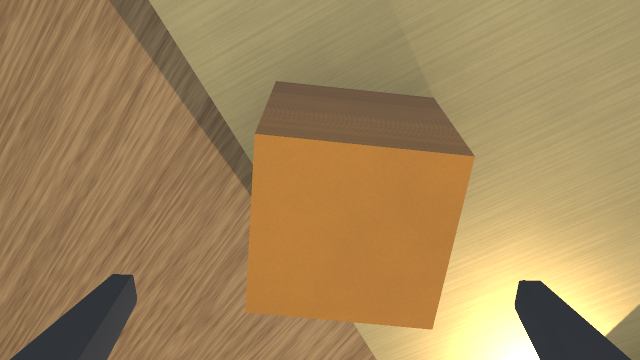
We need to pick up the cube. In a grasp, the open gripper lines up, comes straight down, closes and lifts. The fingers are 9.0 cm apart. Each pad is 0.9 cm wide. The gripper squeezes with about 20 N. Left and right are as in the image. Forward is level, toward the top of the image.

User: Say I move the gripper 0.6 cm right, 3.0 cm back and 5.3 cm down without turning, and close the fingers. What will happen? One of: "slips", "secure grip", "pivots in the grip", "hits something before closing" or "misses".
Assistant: secure grip

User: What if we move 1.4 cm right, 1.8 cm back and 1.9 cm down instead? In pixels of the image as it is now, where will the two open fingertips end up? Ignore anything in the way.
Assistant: (217, 299) and (533, 304)

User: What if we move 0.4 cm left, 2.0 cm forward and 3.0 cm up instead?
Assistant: (33, 299) and (574, 308)
